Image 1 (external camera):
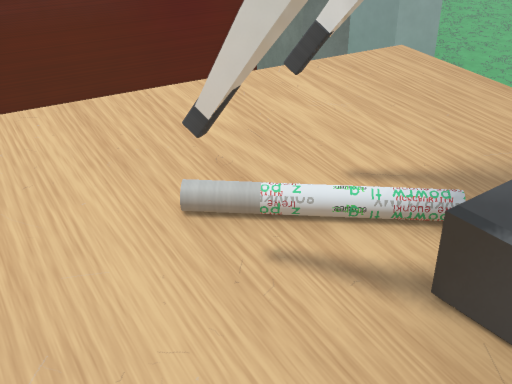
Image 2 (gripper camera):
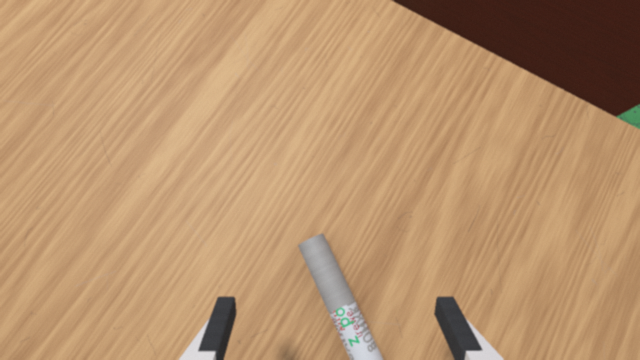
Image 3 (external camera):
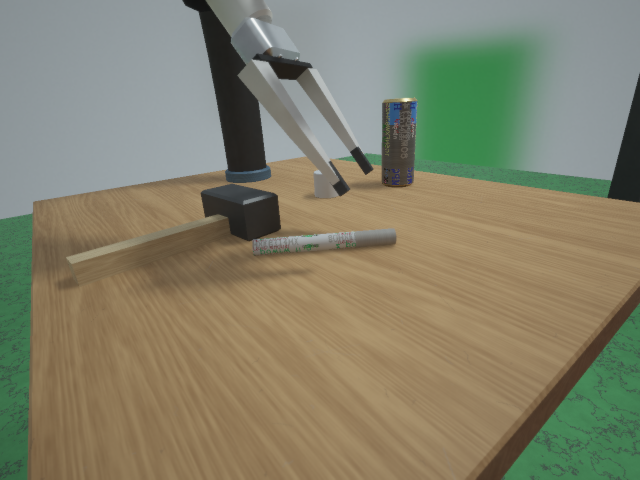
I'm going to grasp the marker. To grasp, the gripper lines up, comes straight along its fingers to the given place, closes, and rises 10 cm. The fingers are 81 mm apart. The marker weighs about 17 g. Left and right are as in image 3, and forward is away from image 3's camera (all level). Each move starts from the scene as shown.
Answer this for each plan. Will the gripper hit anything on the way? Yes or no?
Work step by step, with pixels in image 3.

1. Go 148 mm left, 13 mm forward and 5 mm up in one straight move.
Path of the gripper's tip: (358, 181) to (207, 181)
Height above the table: 65 mm to 70 mm
Nothing is in the way.
Answer: No

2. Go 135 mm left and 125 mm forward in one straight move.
Path of the gripper's tip: (358, 181) to (243, 166)
Height above the table: 65 mm to 65 mm
Nothing is in the way.
Answer: No
